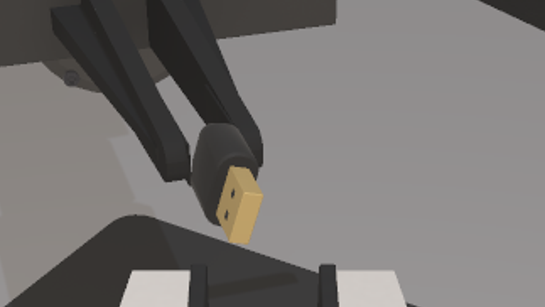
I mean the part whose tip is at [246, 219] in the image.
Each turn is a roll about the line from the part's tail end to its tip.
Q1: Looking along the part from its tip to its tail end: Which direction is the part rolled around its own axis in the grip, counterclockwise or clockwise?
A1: clockwise

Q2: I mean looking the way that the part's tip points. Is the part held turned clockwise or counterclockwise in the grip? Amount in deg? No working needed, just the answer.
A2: 17° counterclockwise

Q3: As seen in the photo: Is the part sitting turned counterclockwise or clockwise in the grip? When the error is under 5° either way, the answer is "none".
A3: clockwise

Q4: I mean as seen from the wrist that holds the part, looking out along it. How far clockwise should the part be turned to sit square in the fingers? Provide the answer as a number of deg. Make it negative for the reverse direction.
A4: 17
